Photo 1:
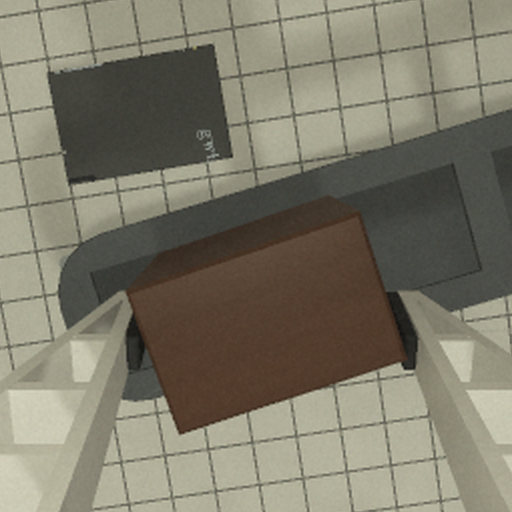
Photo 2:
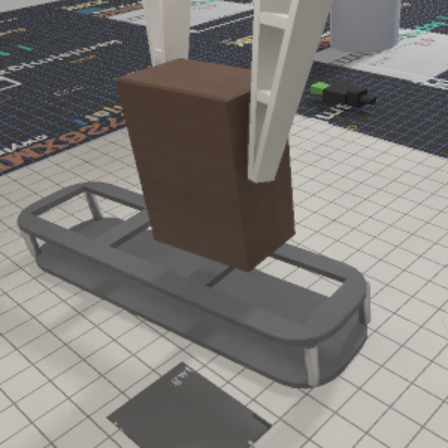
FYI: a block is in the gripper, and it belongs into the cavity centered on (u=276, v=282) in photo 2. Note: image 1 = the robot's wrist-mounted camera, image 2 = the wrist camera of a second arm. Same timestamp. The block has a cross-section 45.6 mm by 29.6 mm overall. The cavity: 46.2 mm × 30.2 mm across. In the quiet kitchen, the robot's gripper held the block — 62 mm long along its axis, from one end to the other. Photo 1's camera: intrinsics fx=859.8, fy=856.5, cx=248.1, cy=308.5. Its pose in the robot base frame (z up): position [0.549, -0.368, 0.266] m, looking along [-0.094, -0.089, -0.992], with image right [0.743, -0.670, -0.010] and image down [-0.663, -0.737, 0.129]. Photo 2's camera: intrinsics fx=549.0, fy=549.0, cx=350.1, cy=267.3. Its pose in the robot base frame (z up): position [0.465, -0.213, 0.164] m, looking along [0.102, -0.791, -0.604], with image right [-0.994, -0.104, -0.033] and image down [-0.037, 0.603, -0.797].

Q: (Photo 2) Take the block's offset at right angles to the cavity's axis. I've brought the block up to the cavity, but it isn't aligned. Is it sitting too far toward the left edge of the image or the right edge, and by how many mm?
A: The left edge, 16.3 mm

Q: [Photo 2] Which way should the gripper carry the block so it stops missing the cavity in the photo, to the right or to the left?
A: It should carry it to the right.

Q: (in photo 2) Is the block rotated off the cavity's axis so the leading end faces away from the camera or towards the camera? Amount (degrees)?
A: towards, 1.9°

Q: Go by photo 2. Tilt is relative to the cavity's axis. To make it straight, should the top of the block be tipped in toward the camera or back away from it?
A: It should be tipped 1.9 degrees in toward the camera.

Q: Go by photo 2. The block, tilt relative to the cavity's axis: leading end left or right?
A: left

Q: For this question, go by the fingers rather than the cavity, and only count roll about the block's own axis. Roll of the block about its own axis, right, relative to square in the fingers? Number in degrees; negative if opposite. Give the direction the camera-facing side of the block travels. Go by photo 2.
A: +18.9

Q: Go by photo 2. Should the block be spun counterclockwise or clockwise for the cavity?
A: Clockwise

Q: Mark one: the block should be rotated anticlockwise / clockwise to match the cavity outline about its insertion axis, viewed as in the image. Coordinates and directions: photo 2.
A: clockwise

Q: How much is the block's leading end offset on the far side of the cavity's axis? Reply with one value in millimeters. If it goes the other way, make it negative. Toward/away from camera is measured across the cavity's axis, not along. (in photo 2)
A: +14.6

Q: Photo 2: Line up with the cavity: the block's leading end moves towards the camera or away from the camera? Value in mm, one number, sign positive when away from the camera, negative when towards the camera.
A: -14.6
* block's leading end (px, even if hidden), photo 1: (261, 278)
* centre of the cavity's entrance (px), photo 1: (186, 301)
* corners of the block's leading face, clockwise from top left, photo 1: (162, 255), (326, 198), (360, 301), (199, 355)
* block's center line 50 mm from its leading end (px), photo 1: (266, 314)
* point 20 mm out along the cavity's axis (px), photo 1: (180, 310)
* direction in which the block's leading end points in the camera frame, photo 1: [0.00, -0.18, 0.98]
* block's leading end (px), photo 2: (225, 238)
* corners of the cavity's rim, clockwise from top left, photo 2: (205, 285), (254, 246), (347, 278), (302, 325)
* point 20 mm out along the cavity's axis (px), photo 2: (270, 239)
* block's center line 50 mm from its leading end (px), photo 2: (205, 112)
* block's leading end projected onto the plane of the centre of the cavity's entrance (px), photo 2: (231, 267)
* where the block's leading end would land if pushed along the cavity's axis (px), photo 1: (261, 273)
